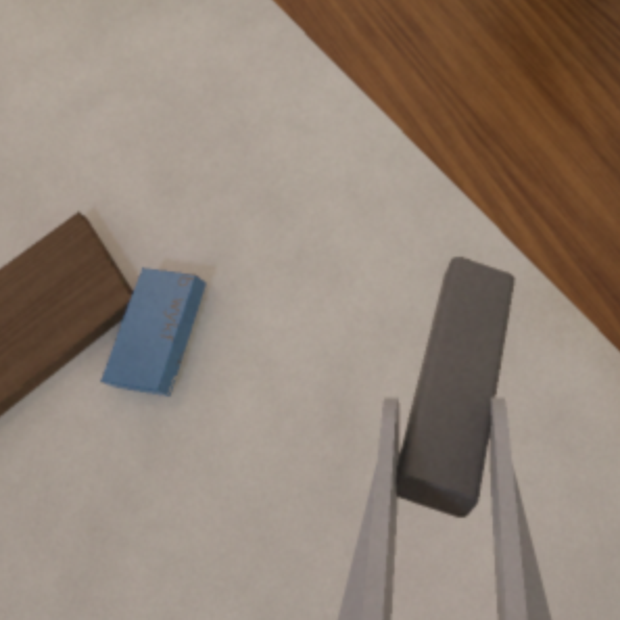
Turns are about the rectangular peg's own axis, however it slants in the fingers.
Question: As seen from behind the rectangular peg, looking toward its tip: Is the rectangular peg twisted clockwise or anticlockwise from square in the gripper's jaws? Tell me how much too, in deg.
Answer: Clockwise, 15°

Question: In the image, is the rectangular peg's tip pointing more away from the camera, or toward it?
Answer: Away

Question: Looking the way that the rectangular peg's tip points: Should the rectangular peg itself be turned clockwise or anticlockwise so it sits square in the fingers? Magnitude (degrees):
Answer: Anticlockwise, 15°

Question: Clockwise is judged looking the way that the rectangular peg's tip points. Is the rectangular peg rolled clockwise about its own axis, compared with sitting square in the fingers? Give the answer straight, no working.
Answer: Yes
